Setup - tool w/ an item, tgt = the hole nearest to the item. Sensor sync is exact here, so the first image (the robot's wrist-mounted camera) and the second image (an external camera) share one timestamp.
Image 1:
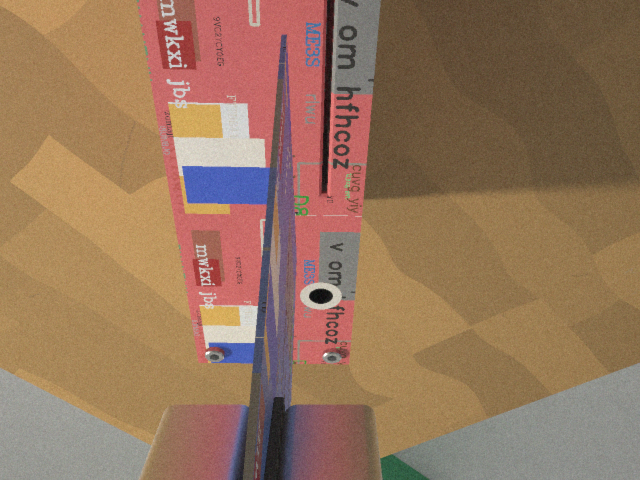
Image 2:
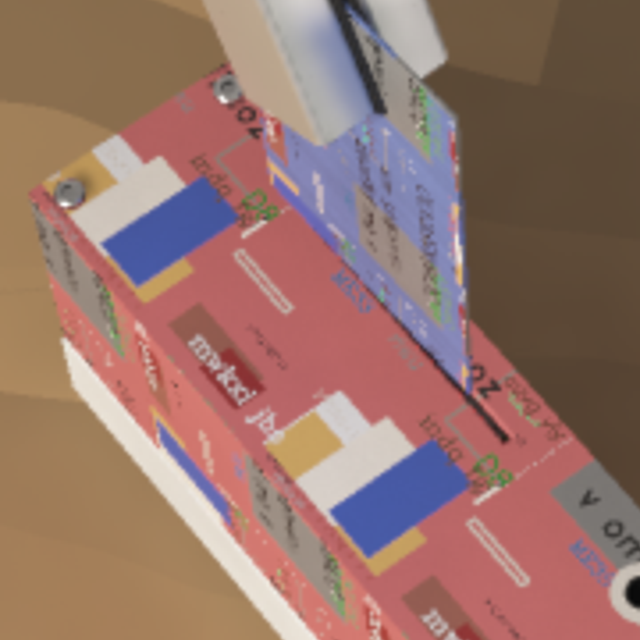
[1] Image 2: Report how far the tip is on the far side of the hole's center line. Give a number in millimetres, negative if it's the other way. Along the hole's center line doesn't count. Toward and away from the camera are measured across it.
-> -3.0
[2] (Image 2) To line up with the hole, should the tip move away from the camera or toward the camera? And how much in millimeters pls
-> Away, 3.0 mm
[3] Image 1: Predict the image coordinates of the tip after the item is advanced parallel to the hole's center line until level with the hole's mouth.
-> (293, 94)
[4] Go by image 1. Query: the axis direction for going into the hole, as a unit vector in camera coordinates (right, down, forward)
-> [-0.01, -0.71, 0.70]
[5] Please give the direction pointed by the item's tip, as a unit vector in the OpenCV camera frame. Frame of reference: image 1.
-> [0.00, -0.71, 0.70]
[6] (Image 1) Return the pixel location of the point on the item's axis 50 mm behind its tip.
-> (277, 389)
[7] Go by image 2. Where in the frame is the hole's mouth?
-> (413, 331)
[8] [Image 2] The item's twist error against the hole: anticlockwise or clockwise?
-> The twist error is anticlockwise.
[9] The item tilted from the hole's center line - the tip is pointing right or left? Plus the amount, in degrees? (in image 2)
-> 0°
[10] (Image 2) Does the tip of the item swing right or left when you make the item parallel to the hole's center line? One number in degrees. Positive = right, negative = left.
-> 0
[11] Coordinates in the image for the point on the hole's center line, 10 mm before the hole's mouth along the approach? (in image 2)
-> (411, 303)
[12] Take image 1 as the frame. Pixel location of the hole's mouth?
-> (327, 100)
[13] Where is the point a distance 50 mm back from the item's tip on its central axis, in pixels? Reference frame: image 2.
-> (354, 129)
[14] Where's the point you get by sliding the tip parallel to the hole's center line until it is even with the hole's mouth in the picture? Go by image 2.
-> (376, 349)
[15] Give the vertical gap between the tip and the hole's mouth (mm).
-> 22.5 mm
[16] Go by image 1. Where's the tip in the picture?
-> (290, 162)
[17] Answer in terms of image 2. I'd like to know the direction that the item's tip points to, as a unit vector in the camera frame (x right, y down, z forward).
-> [0.02, 0.41, 0.91]
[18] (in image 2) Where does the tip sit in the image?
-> (370, 286)
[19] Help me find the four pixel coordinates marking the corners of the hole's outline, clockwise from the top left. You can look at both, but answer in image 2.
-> (320, 232), (326, 228), (508, 433), (501, 438)
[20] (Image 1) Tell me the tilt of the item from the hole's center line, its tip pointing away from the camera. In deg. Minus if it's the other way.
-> 0
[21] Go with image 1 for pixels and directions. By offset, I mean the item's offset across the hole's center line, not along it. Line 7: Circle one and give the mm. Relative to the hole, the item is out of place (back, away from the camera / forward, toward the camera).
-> Forward, toward the camera, 1.1 mm
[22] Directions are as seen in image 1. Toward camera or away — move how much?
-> 1.1 mm away from the camera.
